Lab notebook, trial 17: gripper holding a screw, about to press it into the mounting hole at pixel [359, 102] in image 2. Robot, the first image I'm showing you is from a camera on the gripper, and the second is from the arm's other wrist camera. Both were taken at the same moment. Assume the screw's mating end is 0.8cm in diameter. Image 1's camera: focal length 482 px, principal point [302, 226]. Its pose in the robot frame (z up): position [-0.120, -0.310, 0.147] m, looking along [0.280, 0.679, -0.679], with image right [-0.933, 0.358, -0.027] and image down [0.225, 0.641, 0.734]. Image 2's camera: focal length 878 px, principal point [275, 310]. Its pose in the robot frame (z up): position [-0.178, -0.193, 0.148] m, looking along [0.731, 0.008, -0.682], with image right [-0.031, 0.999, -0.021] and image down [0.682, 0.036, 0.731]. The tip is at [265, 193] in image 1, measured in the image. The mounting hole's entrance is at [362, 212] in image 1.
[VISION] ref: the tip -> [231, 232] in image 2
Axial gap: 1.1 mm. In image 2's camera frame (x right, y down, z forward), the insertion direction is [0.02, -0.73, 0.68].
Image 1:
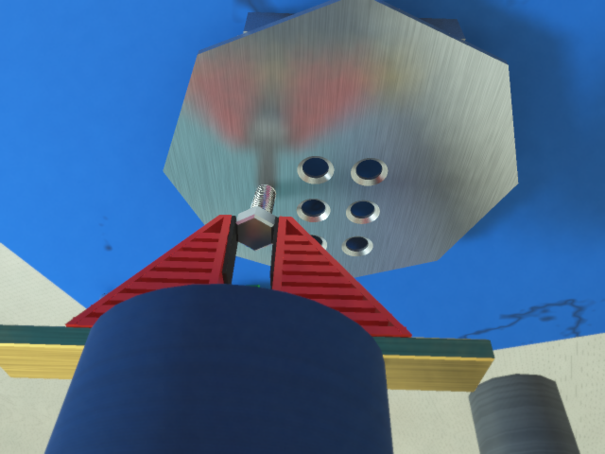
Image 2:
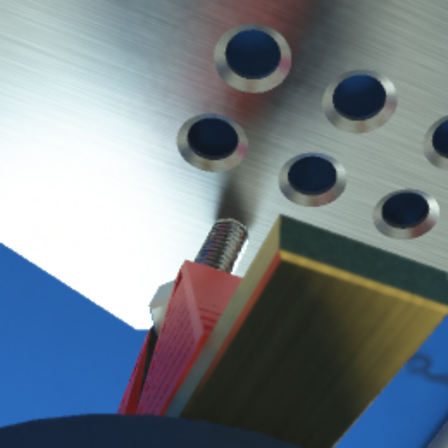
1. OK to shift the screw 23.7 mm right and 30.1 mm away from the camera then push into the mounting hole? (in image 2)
Not yet. That move goes the wrong way. Tilt the screw's back end 14.8° right and 3.8° away from the camera, pivoting on its tip. Shift the screw 23.7 mm right and 30.1 mm towards the camera. Then push it straight in.
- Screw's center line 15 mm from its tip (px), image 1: [260, 213]
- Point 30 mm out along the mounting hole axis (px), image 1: [367, 274]
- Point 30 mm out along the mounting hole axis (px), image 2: [368, 214]
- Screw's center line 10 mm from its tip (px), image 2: [215, 263]
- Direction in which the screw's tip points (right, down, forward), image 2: [0.28, -0.66, 0.70]
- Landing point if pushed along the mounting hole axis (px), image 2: [231, 229]
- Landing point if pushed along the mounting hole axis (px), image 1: [266, 191]
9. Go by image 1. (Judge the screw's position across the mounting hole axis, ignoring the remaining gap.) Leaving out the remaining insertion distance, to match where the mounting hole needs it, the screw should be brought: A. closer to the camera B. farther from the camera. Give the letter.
B
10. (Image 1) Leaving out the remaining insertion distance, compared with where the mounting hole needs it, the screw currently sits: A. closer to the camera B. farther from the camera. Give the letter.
A
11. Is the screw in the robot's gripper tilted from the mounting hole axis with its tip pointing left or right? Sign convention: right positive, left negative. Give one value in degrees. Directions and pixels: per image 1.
2.2
